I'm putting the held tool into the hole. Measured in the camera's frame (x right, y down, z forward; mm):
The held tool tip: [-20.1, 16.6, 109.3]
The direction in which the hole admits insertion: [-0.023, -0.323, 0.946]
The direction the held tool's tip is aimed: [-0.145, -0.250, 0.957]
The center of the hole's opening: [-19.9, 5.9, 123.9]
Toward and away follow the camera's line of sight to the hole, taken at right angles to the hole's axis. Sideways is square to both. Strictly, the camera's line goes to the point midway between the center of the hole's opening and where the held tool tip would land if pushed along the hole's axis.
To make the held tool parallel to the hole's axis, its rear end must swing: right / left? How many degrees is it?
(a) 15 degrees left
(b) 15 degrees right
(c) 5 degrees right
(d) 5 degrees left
d

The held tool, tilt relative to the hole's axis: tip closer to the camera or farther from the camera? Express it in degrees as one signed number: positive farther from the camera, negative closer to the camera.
6

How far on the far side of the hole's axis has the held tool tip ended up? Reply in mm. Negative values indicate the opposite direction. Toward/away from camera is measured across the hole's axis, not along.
5.3
